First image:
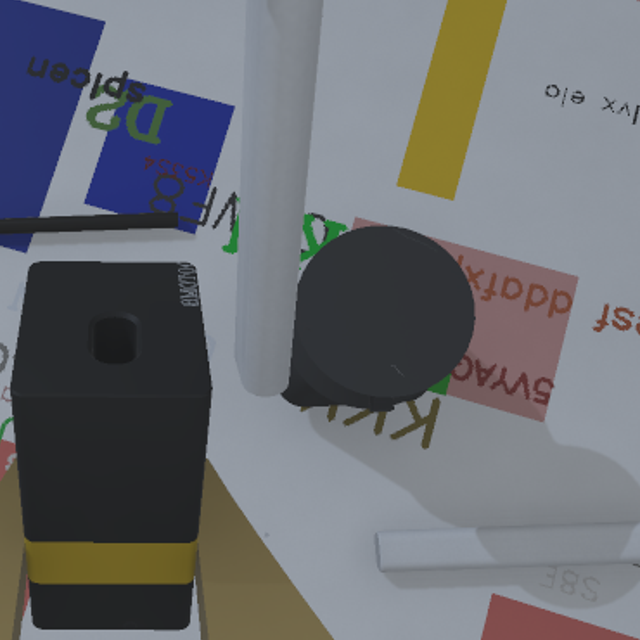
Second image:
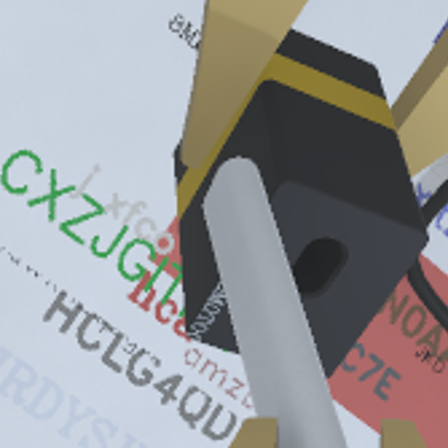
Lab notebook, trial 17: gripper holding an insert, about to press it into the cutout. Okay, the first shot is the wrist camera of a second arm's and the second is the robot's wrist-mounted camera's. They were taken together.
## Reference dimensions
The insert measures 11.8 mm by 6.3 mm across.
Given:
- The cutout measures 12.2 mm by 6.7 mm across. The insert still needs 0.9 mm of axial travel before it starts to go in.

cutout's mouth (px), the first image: [115, 336]
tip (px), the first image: [260, 370]
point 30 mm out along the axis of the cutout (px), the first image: [115, 142]
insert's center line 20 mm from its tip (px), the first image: [268, 248]
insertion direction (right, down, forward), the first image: [0.00, 0.78, 0.63]
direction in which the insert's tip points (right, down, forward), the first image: [0.07, 0.74, 0.67]
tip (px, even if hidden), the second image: [229, 187]
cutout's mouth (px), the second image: [315, 268]
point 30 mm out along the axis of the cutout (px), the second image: [340, 399]
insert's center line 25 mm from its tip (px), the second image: [259, 289]
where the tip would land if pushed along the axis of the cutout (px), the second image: [229, 184]
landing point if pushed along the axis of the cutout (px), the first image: [260, 375]
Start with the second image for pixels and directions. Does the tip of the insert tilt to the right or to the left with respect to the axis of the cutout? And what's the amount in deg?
5° left
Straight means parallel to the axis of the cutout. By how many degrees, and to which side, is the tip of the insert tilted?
5° to the left
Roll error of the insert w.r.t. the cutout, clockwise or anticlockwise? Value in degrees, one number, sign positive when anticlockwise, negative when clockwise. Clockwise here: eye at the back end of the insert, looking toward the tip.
4
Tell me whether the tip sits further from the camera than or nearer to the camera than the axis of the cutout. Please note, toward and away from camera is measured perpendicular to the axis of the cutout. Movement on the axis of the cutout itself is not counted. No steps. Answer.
nearer
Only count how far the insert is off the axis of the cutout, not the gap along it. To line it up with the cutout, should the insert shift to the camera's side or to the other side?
the other side
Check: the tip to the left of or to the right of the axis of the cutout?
left
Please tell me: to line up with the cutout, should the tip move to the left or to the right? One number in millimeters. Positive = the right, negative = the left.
11.2
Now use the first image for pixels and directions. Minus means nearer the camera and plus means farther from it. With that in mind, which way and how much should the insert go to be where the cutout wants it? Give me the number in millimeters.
+7.1 mm
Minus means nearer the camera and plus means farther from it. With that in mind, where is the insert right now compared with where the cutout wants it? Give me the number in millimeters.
-7.1 mm
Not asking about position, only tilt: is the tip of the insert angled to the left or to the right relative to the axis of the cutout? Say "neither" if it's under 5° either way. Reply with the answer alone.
neither
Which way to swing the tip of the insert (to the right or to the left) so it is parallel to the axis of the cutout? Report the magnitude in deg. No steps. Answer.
4° left
